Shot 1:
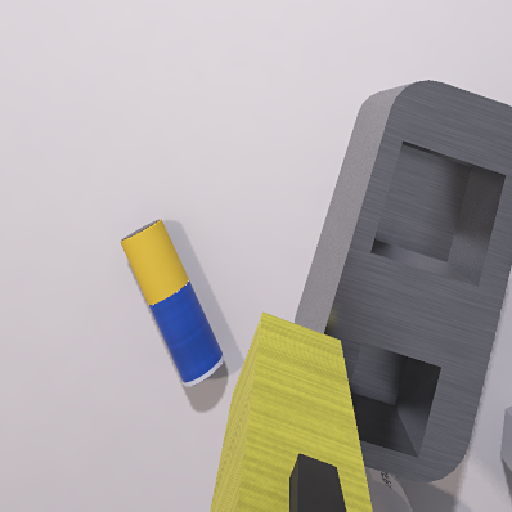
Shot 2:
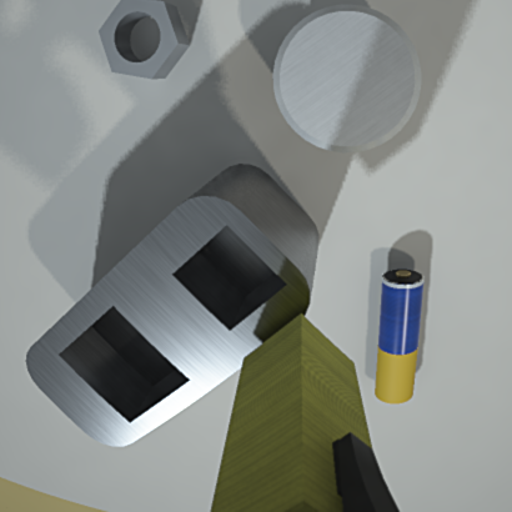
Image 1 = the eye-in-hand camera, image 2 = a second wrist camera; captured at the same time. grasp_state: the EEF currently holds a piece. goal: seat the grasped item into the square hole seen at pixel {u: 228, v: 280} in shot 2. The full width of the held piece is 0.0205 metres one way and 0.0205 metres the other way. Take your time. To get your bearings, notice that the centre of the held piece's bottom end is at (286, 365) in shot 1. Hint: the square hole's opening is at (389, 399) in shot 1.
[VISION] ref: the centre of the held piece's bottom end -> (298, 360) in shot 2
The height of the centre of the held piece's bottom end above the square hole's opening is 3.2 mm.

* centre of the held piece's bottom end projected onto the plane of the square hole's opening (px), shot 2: (299, 354)
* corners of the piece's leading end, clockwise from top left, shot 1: (264, 313), (337, 340), (310, 418), (235, 391)

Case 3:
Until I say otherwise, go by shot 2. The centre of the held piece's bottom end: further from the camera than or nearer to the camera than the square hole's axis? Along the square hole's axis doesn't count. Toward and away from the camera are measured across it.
further

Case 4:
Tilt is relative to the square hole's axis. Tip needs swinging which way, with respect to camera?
Toward the camera.

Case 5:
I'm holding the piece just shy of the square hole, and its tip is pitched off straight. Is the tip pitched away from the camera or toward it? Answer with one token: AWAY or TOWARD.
AWAY
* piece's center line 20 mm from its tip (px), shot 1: (285, 422)
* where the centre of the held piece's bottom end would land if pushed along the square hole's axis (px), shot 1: (286, 359)
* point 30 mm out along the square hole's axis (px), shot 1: (428, 486)

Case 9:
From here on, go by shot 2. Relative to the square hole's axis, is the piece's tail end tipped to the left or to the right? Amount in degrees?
4 degrees right

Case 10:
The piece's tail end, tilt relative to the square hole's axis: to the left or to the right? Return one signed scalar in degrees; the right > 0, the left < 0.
4
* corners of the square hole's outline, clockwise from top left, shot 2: (171, 274), (226, 224), (287, 284), (229, 331)
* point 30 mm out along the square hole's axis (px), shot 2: (197, 333)
